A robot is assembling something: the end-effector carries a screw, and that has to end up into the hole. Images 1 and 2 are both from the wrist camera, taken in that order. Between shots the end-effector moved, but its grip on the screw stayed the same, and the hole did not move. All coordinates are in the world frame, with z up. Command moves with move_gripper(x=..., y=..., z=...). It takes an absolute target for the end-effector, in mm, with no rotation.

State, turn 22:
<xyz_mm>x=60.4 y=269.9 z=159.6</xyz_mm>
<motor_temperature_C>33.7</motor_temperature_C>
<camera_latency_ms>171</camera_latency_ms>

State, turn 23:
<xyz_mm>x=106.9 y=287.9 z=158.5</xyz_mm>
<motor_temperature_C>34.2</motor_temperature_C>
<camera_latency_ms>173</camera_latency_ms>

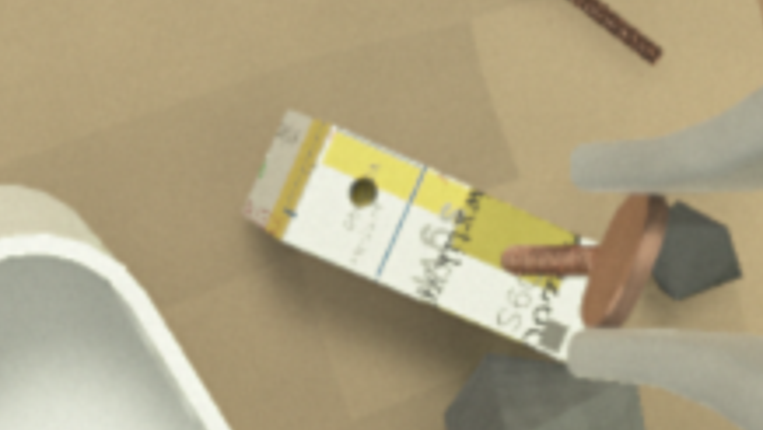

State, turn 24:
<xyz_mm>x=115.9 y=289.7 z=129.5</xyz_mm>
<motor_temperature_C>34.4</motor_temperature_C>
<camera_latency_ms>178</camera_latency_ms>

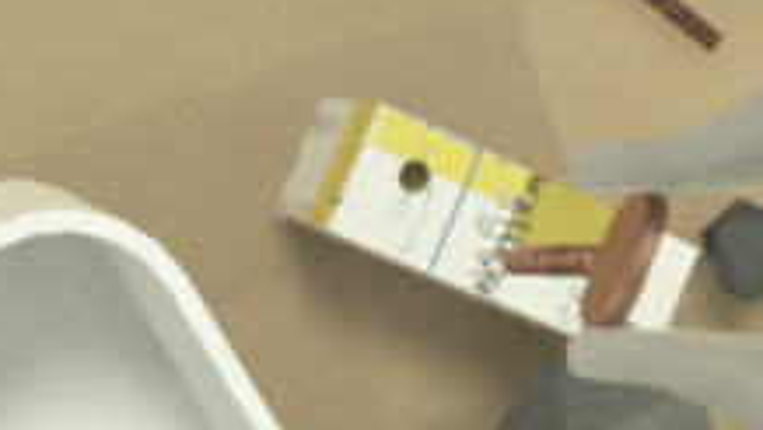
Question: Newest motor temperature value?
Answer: 34.4 C
